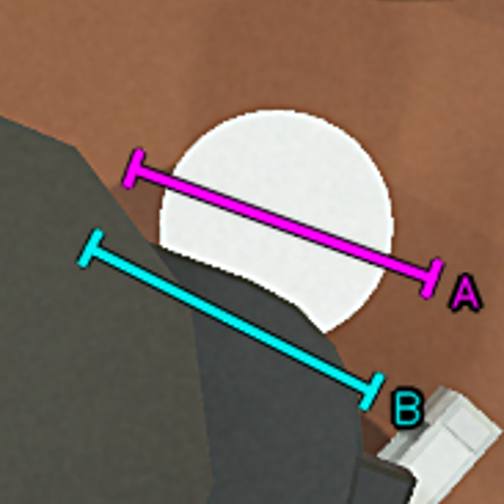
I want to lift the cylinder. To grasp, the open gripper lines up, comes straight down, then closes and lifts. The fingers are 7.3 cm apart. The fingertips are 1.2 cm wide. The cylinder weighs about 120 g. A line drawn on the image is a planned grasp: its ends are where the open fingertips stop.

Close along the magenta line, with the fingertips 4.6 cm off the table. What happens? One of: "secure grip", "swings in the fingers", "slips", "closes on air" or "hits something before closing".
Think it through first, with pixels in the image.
Open fingertips: (133, 168) and (431, 278)
Way in: clear.
The fingers overlap it by 1.6 cm from their tips.
Width at the pads: 5.1 cm
Once gripped, the pads press on it head-on.
Weight: about 120 g
Center of mass: (276, 232), 0.2 cm horizontally from the middle of where it's gripped
The pads can hold that.
Answer: secure grip
